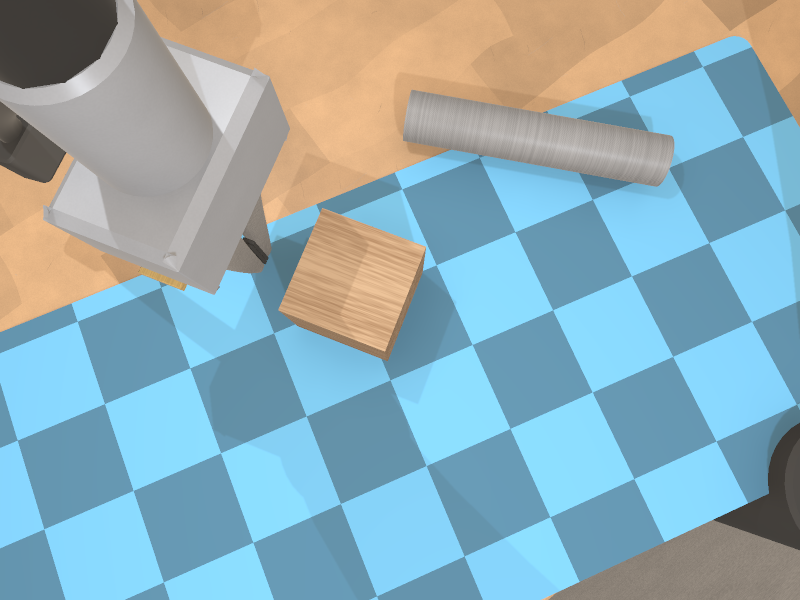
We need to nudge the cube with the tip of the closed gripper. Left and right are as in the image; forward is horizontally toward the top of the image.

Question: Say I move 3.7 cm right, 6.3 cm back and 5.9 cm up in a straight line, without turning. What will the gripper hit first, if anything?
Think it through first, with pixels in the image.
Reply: Path of the gripper's tip: [262, 259] to [300, 342]
Height above the table: 0.5 cm to 6.4 cm
After 5.6 cm, a finger hits the cube at [289, 284].
Answer: The cube
